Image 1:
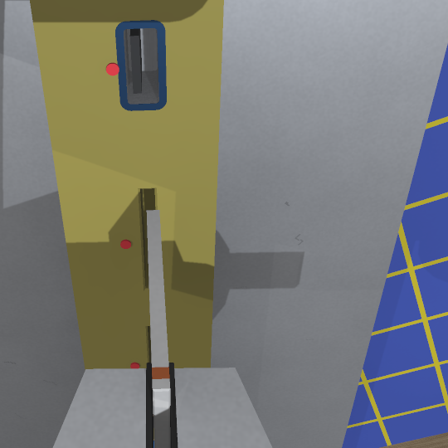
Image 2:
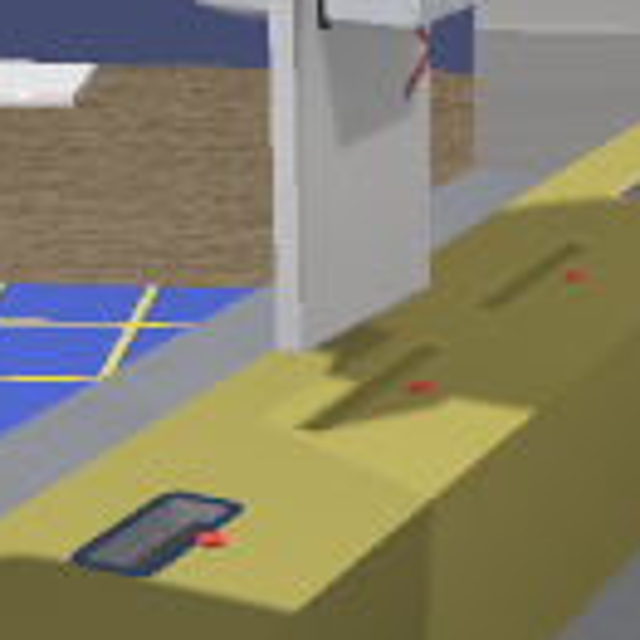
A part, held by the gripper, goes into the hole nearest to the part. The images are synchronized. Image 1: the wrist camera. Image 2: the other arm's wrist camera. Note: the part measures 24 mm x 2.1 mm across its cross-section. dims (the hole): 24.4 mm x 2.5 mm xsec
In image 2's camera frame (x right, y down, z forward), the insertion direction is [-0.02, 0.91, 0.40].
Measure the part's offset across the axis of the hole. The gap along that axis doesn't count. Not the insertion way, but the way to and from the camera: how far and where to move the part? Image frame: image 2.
1 mm farther from the camera
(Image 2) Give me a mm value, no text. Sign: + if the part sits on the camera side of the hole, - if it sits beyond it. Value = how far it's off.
1
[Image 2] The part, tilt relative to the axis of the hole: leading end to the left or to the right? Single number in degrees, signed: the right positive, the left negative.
0
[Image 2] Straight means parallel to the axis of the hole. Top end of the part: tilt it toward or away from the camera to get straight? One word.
toward
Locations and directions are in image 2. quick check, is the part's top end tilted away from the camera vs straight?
yes
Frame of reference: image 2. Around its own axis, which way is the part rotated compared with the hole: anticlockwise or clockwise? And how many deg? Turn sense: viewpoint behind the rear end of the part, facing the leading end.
1° clockwise
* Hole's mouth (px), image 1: (149, 242)
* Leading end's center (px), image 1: (154, 261)
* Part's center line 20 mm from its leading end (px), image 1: (158, 361)
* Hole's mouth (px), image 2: (374, 382)
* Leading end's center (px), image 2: (358, 318)
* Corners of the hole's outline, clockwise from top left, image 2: (293, 426), (421, 339), (446, 342), (321, 431)
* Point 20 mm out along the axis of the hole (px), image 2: (370, 156)
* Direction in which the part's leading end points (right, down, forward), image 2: [-0.03, 0.93, 0.36]
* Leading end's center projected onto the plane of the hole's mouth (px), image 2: (359, 386)
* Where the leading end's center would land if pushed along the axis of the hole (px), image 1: (153, 237)
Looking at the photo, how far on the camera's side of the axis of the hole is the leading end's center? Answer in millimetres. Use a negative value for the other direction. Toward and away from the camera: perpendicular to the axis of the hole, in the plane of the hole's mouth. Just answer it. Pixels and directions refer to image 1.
+1
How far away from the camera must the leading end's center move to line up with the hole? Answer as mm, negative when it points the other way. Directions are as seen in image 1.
+1
